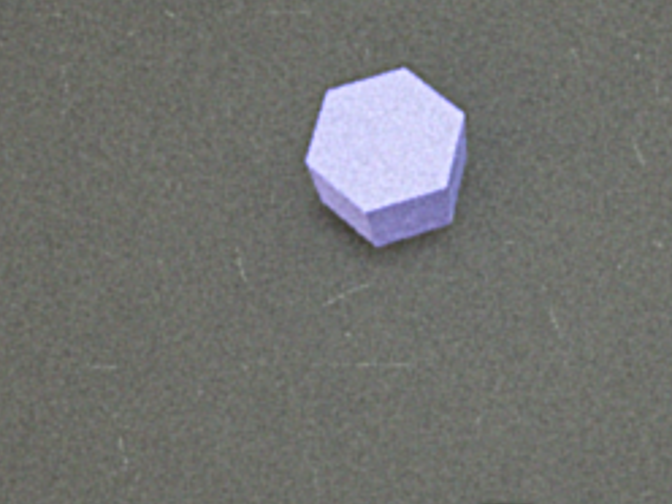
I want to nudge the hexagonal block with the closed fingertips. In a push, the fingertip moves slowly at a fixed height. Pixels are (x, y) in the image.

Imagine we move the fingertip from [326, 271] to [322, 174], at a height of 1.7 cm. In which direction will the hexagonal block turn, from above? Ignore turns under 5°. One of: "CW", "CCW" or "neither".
CW
